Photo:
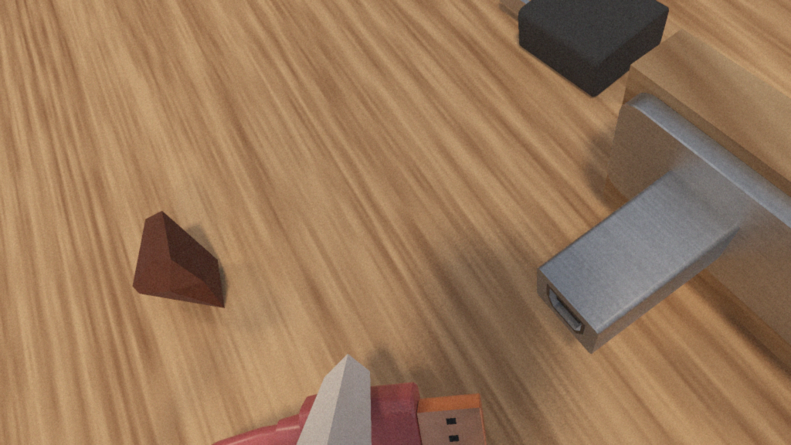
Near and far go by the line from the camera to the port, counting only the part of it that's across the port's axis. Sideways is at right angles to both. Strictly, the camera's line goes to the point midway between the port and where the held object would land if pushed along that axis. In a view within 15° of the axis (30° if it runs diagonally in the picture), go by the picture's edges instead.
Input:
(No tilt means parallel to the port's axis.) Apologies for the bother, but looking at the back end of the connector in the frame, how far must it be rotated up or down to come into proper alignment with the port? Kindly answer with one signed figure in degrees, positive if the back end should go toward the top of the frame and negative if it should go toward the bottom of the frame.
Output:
-30°
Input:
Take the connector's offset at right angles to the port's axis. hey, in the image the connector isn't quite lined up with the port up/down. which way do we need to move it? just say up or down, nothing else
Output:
up
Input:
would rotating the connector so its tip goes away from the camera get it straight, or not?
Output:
yes
